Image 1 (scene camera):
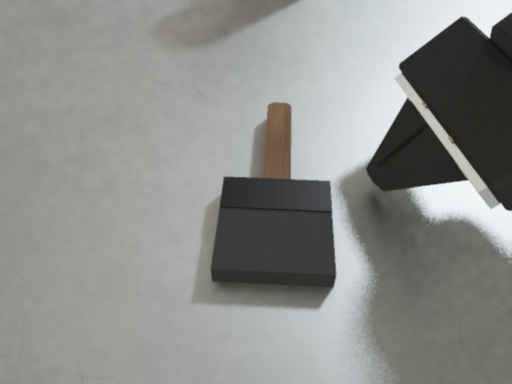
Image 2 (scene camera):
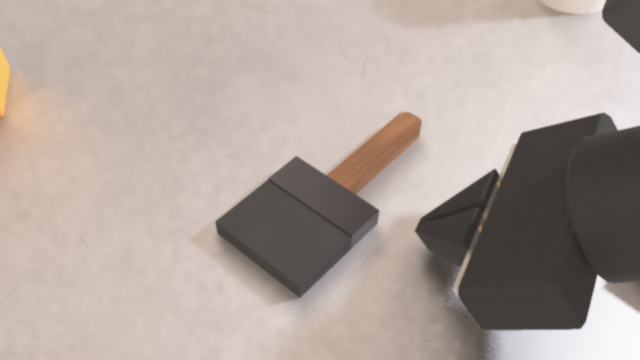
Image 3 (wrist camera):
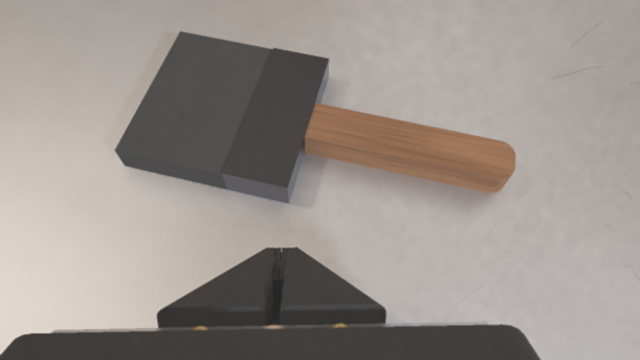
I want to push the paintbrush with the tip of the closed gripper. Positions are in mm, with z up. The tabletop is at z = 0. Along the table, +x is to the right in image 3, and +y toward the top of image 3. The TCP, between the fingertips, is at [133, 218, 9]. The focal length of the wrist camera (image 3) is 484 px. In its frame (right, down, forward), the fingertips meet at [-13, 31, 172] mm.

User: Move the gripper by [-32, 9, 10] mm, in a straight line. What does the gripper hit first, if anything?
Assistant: Nothing
